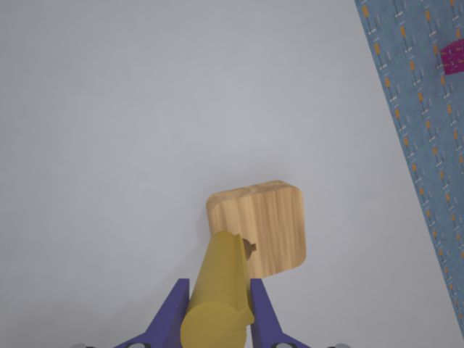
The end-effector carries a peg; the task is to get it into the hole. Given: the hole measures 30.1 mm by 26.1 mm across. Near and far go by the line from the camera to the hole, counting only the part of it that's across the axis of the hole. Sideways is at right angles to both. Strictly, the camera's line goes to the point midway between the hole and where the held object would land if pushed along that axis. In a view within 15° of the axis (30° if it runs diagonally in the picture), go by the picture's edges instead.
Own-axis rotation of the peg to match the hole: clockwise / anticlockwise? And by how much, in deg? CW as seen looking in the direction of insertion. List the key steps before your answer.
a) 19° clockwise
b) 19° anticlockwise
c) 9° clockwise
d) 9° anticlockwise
Across its tip, its midline runs from [208, 253] to [238, 237]
Matched to the hole, that would run from [206, 248] to [240, 242]
So it's rolled about 19° anticlockwise
So: a
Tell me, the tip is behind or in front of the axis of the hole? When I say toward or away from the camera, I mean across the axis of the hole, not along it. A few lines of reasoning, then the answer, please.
Tip at [223, 245], hole at [238, 251]
Gap along the axis ≈ 5.1 mm
Pushed straight in, it lands at [222, 242]
Its miss has a component of 16.0 px toward the viewer
Scale that way ≈ 1.01 px/mm
Offset = 16.0 / 1.01 = 15.8 mm
So: In front
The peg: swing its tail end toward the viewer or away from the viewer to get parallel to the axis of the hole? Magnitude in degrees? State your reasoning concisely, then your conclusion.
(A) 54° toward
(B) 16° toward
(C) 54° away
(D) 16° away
Tip at [223, 245]
50 mm back along its center line: [220, 273]
If it were straight, that would be at [242, 285]
The difference has a component of 19.0 px toward the viewer
At about 1.39 px/mm, that's 19.0 / 1.39 = 13.7 mm
Its tail end leans asin(13.7 / 50) = 16° that way, so its tip points away from the viewer
So: D
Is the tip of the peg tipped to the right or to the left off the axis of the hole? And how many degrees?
Right, 9°
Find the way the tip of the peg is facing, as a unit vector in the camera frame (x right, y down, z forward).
[0.00, 0.00, 1.00]
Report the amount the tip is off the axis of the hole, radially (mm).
18.0 mm
